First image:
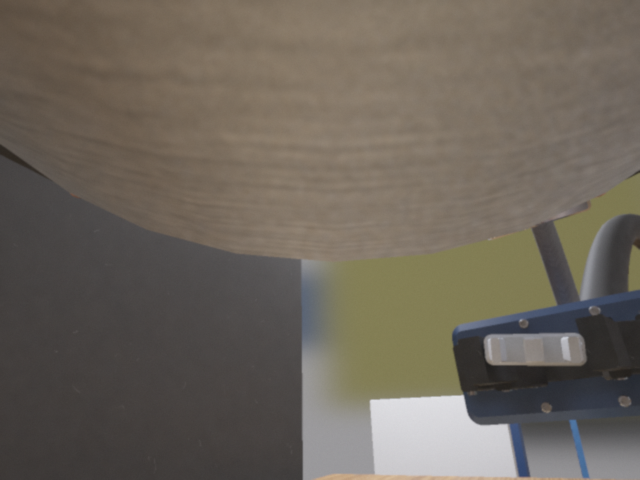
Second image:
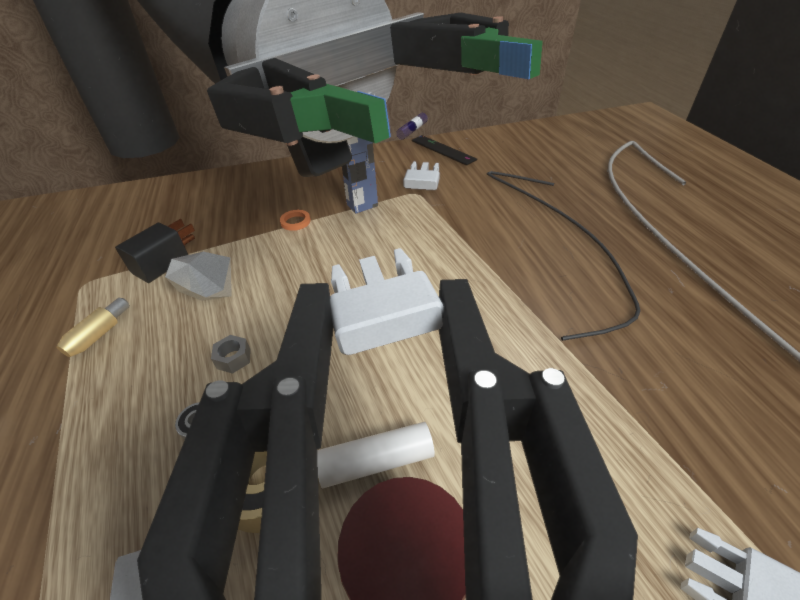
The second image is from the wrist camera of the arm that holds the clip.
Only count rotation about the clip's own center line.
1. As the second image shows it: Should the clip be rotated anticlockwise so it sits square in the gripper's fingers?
No

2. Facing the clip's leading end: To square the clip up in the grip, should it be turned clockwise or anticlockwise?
Anticlockwise
